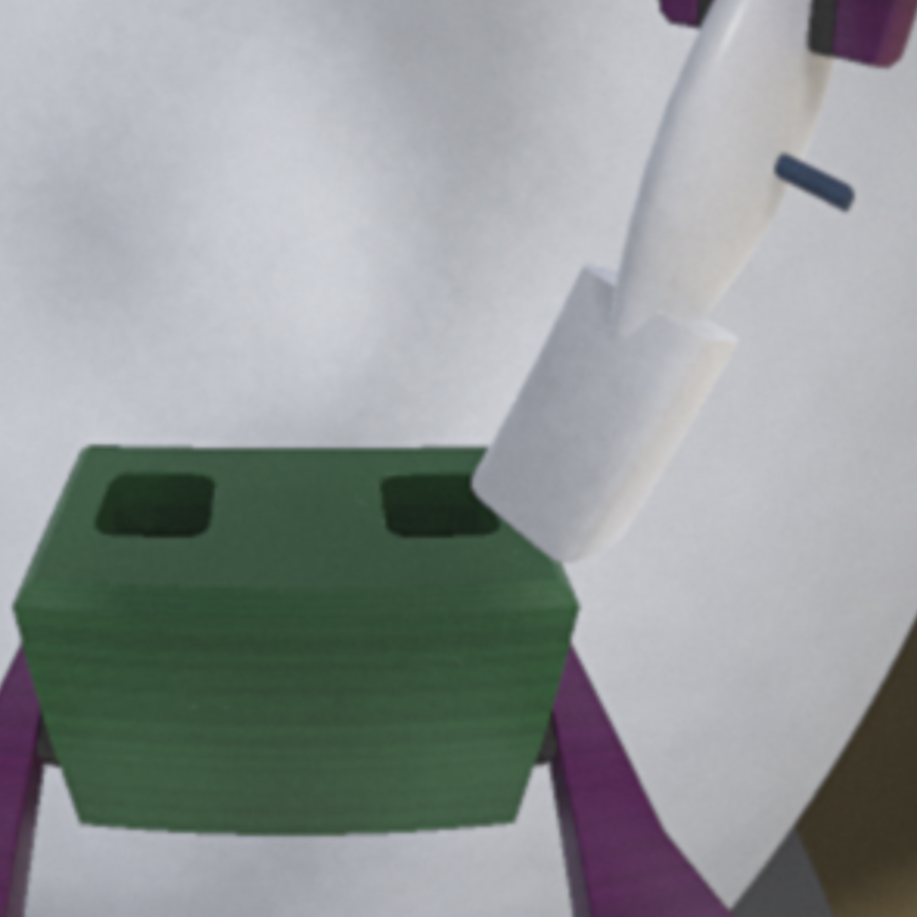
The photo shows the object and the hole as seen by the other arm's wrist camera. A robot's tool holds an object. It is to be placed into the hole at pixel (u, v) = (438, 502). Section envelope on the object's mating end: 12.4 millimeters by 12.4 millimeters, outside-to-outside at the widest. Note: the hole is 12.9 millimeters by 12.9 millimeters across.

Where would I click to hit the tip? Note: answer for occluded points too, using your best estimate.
[545, 513]
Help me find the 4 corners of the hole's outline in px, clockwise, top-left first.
[377, 473], [481, 471], [504, 533], [388, 537]
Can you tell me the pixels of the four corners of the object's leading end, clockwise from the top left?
[463, 484], [530, 468], [621, 540], [563, 568]
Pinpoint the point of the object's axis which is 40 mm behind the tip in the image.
[759, 97]
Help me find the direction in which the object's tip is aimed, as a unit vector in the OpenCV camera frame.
[-0.36, 0.87, 0.32]
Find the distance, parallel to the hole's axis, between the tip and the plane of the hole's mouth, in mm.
11.1 mm
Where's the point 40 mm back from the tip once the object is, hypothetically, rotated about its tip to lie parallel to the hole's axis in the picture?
[603, 46]
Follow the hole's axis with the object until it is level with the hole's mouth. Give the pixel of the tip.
[527, 606]
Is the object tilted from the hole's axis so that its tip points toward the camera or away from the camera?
Toward
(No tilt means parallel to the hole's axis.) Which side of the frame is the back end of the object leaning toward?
Right
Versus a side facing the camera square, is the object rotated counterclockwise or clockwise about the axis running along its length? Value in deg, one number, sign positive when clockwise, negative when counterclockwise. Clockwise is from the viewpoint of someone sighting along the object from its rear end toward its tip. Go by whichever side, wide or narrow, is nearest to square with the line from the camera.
19
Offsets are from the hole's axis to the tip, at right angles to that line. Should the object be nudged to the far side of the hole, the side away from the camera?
Yes
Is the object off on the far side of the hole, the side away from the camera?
No
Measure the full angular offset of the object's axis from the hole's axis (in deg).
21 degrees
